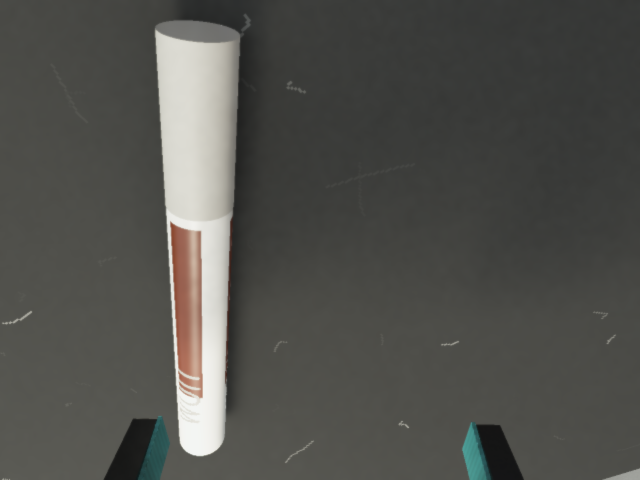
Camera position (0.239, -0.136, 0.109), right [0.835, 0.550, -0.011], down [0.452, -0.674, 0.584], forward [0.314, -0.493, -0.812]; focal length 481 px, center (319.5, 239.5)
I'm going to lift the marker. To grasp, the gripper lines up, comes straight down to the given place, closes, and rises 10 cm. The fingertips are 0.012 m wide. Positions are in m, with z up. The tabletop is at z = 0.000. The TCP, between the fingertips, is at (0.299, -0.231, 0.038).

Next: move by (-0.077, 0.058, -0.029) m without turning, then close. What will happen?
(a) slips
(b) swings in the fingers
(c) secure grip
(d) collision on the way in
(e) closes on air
c

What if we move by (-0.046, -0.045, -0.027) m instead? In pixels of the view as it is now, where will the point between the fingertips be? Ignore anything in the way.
(118, 376)

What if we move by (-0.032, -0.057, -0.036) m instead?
(155, 387)

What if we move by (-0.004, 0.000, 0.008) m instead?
(302, 456)

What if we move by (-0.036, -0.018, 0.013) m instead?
(141, 468)
